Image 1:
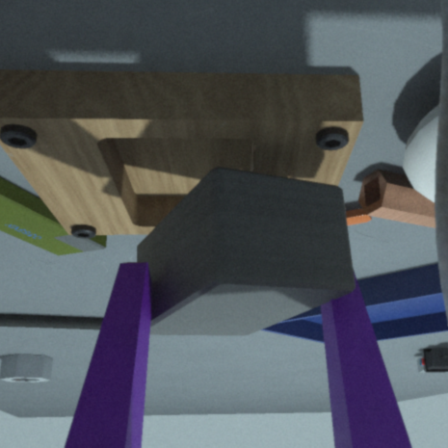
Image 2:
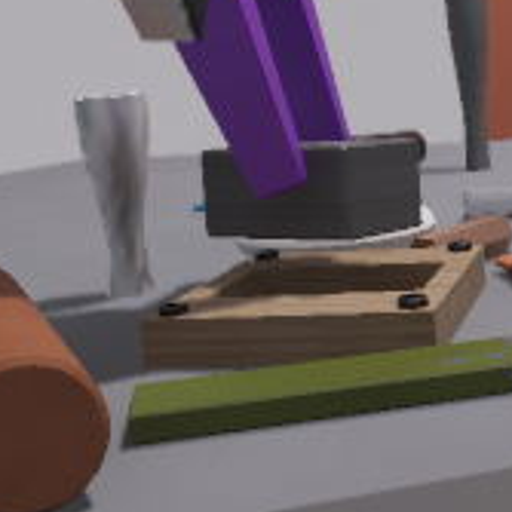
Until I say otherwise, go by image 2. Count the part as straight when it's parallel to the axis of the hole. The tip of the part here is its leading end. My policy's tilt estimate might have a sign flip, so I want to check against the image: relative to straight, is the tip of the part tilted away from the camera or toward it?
The tip is tilted toward the camera.
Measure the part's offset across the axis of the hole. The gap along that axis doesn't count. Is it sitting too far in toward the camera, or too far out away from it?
Too far out away from it
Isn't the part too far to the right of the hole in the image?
No
